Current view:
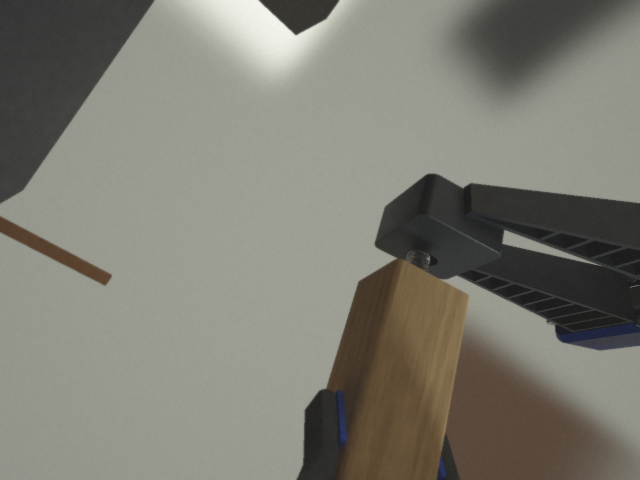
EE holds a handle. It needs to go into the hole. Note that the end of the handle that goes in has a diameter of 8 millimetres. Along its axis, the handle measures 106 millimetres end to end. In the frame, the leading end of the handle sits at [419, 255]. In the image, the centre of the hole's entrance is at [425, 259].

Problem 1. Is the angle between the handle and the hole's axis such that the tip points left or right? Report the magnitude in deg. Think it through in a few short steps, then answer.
Tip at [419, 255]
50 mm back along its center line: [383, 398]
If it were straight, that would be at [385, 401]
The difference has a component of 2.1 px left
At about 3.51 px/mm, that's 2.1 / 3.51 = 0.6 mm
Its back end leans asin(0.6 / 50) = 1° that way, so its tip points right
=> Right, 1°
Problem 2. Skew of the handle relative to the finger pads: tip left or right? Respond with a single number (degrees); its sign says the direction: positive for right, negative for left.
3
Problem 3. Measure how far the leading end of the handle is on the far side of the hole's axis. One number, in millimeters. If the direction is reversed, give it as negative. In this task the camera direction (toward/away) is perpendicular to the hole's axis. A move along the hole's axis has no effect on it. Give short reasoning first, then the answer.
Tip at [419, 255], hole at [425, 259]
Gap along the axis ≈ 1.3 mm
Pushed straight in, it lands at [419, 252]
Its miss has a component of 6.2 px to the near side
Scale that way ≈ 1.35 px/mm
Offset = 6.2 / 1.35 = 4.6 mm
=> -4.6
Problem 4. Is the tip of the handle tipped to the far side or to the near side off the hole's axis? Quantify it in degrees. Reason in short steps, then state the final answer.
If it were straight, the handle would be seen about 62° from end-on
It's seen about 59° from end-on
Its back end leans 62 - 59 = 3° to the near side, so its tip points to the far side
=> Far side, 3°
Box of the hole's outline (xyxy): [412, 253, 437, 265]
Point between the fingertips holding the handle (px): [376, 418]
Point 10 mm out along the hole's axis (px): [419, 284]
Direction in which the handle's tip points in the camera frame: [0.31, -0.82, 0.48]
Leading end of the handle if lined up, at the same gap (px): [424, 263]
